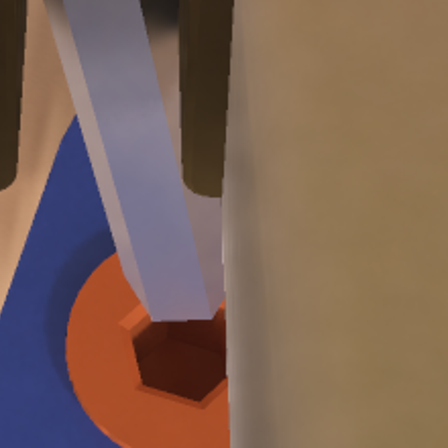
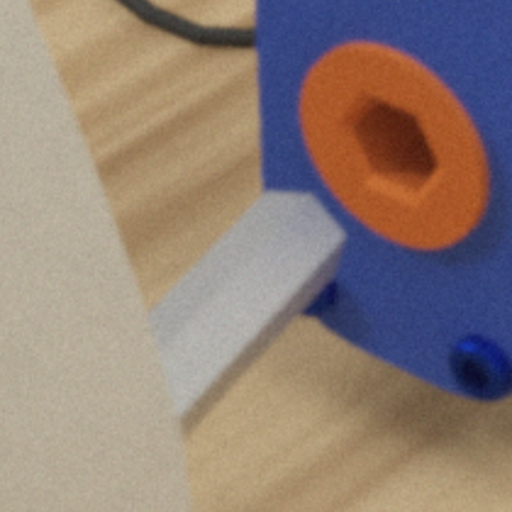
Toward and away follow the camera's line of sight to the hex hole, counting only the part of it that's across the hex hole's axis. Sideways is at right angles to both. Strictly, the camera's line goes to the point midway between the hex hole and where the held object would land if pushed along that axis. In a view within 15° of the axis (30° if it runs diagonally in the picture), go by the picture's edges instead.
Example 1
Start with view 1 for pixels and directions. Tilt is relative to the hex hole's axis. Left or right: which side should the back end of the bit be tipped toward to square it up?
Right
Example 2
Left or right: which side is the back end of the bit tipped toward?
Left
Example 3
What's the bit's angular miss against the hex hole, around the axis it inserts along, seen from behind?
16 degrees counterclockwise
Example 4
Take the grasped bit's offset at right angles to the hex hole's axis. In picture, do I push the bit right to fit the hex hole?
Yes
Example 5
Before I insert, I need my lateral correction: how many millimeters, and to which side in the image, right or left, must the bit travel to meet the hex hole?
0.7 mm, right
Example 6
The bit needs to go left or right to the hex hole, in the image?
Right
